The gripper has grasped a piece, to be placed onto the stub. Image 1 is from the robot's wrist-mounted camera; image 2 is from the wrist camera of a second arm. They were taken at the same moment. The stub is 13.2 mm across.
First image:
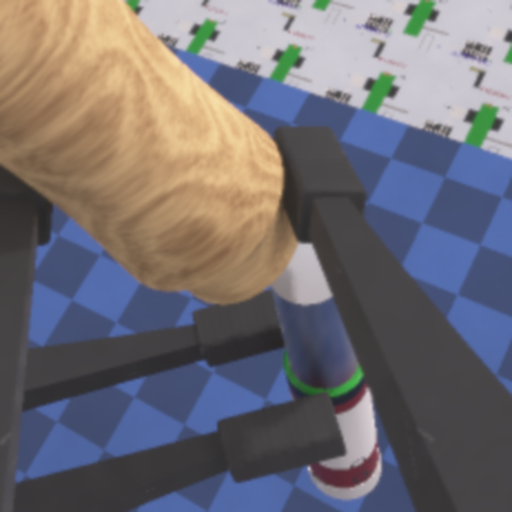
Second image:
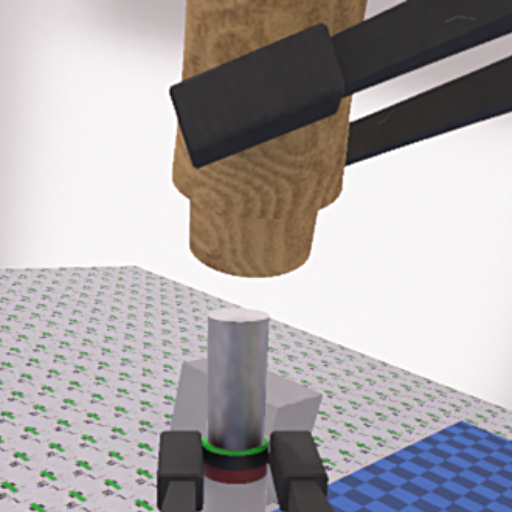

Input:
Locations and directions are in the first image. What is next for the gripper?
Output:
Swing the piece's back end 22 deg right and 4 deg to the far side, pivoting on its leading end. Move the piece 10.0 mm right and 1.6 mm to the far side. Then push it straight on.
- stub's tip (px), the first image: [306, 271]
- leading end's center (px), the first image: [237, 237]
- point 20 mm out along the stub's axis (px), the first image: [292, 198]
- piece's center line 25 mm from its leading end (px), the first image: [150, 162]
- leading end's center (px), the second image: [249, 246]
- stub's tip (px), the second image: [238, 314]
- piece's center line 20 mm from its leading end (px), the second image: [261, 136]
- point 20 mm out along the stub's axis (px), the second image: [241, 214]
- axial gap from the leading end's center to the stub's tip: 15.1 mm
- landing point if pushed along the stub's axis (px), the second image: [246, 325]
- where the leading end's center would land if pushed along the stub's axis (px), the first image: [251, 290]
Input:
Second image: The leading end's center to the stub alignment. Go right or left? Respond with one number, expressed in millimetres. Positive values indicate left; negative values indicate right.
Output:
1.7
